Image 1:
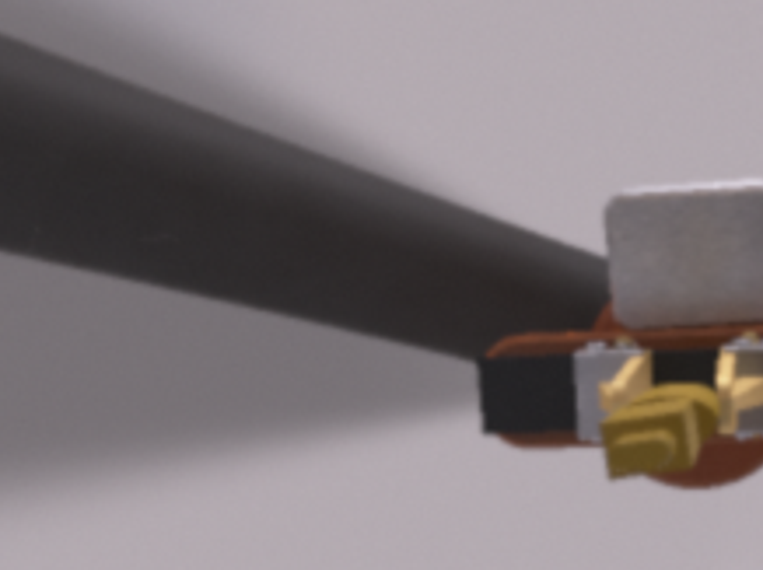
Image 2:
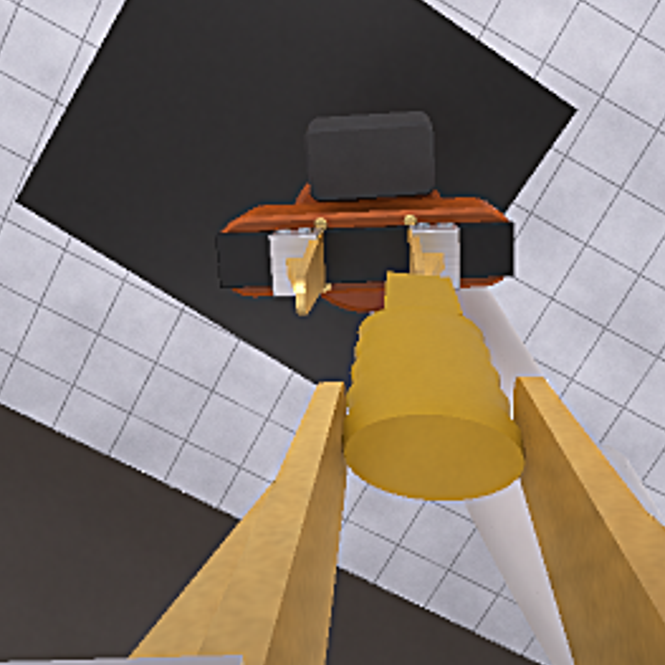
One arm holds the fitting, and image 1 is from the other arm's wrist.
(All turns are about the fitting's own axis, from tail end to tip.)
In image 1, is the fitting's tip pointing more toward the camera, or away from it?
Toward
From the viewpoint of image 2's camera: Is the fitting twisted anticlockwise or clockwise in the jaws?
Clockwise
